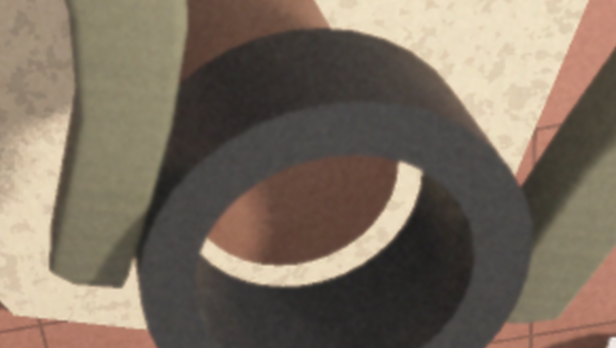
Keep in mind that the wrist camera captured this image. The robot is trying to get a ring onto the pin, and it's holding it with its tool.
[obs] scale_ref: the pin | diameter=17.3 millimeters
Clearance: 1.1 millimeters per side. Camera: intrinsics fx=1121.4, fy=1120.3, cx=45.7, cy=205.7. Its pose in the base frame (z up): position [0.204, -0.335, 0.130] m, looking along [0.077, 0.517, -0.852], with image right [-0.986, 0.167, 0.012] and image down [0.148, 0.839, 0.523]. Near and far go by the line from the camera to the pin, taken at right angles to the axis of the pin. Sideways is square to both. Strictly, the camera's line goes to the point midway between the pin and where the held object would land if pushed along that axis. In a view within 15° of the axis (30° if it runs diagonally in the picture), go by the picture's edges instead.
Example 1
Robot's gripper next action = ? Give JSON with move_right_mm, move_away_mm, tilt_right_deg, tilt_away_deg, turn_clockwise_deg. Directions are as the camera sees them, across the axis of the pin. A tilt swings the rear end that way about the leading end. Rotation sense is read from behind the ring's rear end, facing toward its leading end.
{"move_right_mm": -0.3, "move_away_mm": 0.4, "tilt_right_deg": 0, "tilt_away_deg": 0, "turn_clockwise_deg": 0}
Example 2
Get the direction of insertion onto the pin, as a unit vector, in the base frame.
[0.00, 0.00, -1.00]
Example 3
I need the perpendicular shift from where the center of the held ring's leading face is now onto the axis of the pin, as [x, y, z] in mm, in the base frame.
[0.2, 0.4, 0.0]
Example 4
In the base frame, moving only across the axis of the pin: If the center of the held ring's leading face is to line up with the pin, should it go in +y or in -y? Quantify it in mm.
+y, 0.4 mm
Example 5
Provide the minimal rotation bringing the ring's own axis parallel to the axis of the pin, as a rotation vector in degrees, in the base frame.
[0, 0, 0]
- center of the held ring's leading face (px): [298, 186]
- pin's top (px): [291, 178]
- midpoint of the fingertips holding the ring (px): [297, 285]
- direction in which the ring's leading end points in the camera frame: [-0.01, -0.52, 0.85]
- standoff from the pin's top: 2.0 mm
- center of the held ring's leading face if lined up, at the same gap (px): [296, 191]
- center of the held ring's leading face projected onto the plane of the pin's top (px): [293, 173]
